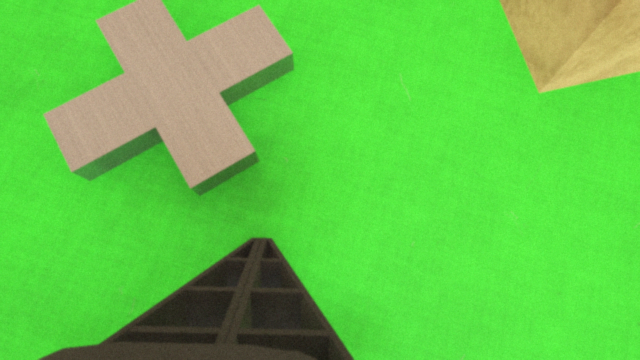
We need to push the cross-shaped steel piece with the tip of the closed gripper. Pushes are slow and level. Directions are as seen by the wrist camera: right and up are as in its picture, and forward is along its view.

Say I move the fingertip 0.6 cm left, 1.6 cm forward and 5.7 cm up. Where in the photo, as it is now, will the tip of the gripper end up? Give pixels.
(253, 113)

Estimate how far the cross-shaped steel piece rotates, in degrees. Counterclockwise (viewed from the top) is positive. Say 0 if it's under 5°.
22
